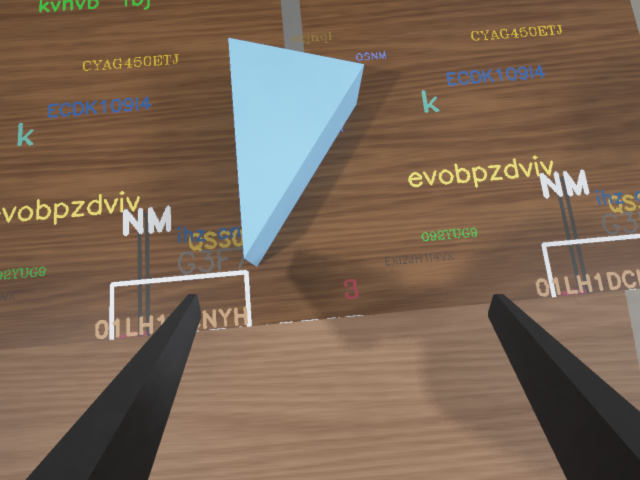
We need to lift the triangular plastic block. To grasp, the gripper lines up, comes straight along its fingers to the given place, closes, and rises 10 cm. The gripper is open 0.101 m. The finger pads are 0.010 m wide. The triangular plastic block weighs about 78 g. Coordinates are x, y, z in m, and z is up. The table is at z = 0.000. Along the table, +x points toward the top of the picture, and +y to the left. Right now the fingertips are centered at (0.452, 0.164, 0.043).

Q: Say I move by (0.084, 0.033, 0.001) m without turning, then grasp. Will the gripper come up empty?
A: Yes.
